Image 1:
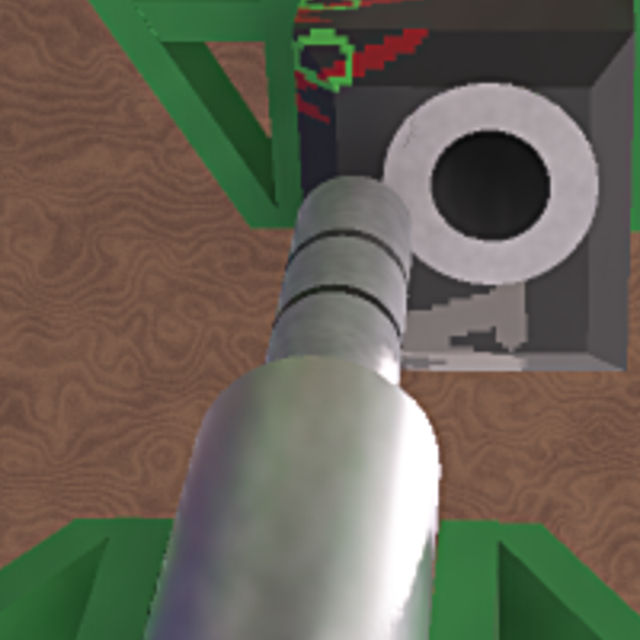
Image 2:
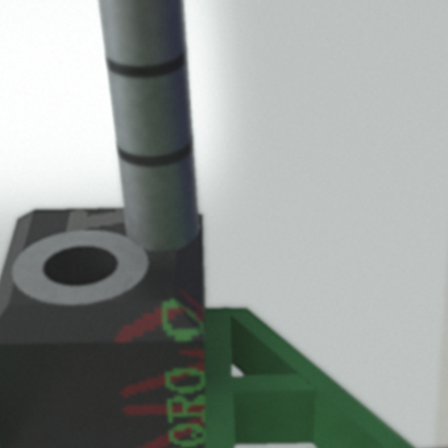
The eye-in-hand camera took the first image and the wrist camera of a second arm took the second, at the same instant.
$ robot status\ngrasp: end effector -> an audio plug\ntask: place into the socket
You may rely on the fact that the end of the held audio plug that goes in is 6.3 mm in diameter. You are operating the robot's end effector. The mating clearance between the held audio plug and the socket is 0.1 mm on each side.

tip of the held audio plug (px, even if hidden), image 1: (355, 225)
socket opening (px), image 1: (490, 186)
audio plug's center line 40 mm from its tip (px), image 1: (299, 579)
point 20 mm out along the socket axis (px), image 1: (476, 355)
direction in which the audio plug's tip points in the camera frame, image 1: [-0.01, -0.49, 0.87]
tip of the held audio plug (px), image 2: (164, 237)
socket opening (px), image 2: (80, 265)
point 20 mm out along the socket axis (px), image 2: (52, 38)
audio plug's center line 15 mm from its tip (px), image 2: (148, 77)
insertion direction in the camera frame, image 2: [0.02, 0.79, 0.62]
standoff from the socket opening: 2 mm
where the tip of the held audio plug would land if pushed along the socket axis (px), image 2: (165, 253)
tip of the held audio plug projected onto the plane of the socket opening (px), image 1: (357, 213)

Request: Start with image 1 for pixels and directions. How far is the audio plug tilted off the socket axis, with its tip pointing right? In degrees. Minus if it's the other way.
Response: -1

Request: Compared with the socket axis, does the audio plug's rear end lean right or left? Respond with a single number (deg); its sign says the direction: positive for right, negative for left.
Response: +1

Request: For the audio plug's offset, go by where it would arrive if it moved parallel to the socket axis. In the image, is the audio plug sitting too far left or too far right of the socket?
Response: Left

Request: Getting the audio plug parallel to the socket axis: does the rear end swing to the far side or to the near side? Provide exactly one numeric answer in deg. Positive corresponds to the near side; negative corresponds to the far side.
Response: -4

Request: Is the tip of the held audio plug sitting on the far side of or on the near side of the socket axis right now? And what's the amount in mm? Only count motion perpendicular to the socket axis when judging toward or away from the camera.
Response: far side, 3 mm

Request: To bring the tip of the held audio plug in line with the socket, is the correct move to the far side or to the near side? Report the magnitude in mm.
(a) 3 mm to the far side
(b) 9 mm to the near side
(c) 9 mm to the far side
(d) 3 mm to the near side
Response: d

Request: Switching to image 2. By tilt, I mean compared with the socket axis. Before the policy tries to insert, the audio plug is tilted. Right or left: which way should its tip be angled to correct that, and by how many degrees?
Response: Left, 2 degrees
